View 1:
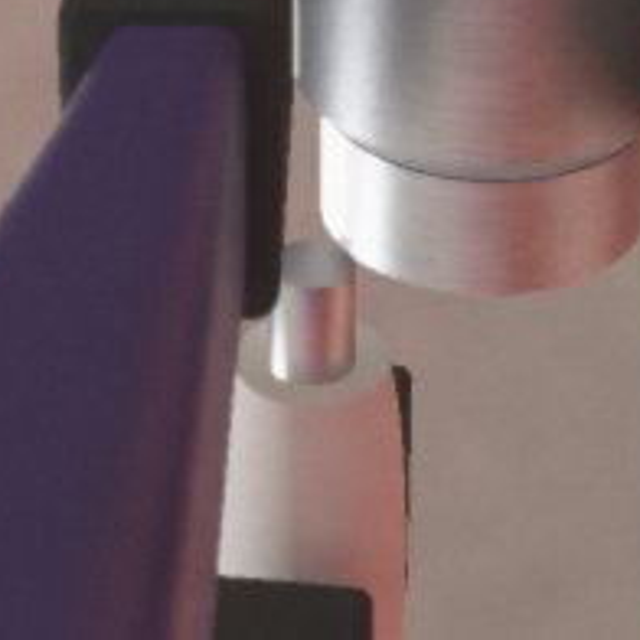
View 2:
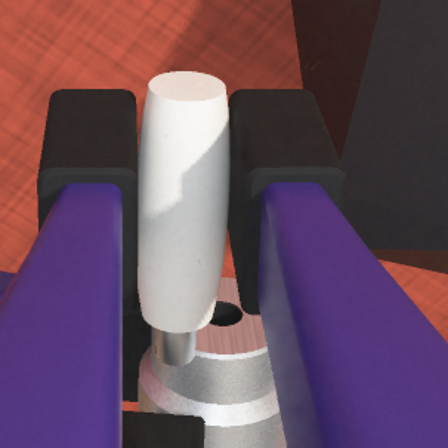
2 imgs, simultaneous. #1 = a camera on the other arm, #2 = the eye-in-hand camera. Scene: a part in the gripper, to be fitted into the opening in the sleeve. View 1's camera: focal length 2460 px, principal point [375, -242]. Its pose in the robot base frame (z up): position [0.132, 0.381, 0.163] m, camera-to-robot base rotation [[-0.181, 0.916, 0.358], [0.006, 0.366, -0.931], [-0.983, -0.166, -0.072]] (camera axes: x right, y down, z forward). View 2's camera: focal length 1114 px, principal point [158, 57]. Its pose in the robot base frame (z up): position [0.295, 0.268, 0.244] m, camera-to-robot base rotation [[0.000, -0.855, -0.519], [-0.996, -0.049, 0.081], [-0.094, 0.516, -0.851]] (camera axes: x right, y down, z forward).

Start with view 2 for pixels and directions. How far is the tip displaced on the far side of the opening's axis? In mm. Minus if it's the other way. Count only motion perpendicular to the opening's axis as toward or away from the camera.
-8.6

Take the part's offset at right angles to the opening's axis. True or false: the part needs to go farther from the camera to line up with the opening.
True
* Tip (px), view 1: [312, 263]
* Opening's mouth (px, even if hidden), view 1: [482, 209]
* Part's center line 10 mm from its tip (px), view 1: [311, 426]
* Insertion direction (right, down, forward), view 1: [0.01, -0.93, -0.37]
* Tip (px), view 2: [175, 354]
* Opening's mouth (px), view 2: [221, 313]
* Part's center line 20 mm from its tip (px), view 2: [182, 198]
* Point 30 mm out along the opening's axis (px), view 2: [231, 84]
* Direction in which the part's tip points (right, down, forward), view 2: [-0.03, 0.93, 0.37]
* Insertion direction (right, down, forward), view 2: [-0.02, 0.93, 0.37]
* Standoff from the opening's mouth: 0.2 mm
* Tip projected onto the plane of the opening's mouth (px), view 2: [175, 355]
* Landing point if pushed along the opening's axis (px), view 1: [312, 260]
